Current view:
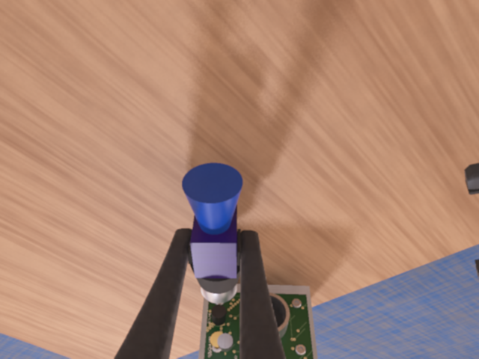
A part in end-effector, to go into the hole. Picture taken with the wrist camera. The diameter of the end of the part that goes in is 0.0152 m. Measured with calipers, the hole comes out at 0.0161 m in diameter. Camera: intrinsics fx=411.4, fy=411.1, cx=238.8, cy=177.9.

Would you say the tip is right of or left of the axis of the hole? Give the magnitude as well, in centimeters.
left, 2.18 cm
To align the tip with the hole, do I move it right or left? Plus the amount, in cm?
right, 2.18 cm
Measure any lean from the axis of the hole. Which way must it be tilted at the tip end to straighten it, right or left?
left
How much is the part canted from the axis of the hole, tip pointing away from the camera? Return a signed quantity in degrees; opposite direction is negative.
-3
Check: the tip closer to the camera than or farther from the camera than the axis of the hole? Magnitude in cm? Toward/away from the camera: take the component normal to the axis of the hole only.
closer, 0.19 cm
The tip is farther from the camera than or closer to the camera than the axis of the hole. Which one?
closer
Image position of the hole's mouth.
(267, 312)
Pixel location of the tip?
(218, 288)
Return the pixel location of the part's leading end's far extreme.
(220, 273)
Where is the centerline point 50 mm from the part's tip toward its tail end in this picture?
(213, 203)
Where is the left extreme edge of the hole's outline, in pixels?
(249, 310)
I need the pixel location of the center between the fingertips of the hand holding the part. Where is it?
(216, 234)
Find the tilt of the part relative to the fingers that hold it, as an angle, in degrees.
71 degrees
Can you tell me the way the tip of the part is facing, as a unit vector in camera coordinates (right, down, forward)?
[0.00, 0.75, 0.66]
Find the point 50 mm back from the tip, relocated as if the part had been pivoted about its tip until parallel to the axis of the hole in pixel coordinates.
(217, 209)
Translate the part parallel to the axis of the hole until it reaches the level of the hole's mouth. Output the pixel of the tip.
(219, 312)
